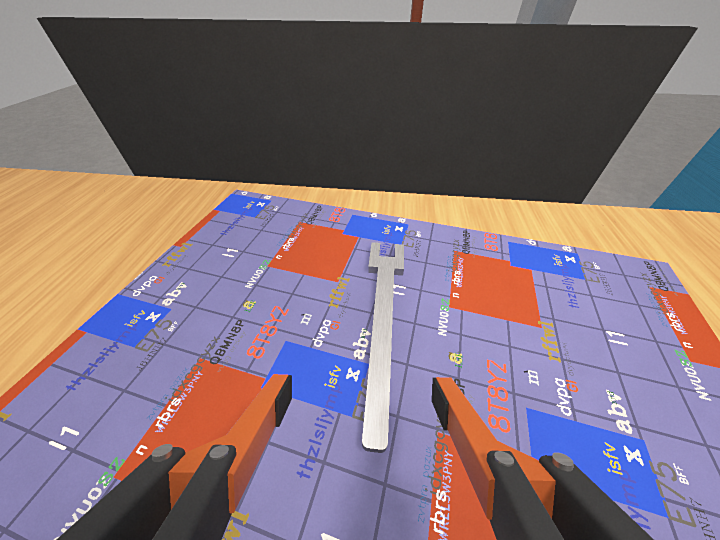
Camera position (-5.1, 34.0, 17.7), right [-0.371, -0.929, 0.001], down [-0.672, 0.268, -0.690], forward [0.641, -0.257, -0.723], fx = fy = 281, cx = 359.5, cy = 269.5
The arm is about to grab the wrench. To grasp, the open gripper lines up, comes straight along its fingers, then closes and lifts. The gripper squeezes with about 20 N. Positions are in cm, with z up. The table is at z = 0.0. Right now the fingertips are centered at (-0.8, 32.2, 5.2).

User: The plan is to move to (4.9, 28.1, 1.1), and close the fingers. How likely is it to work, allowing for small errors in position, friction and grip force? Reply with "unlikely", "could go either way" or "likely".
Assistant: likely

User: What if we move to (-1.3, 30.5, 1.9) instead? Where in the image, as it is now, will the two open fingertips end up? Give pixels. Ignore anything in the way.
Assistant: (337, 408) and (453, 411)
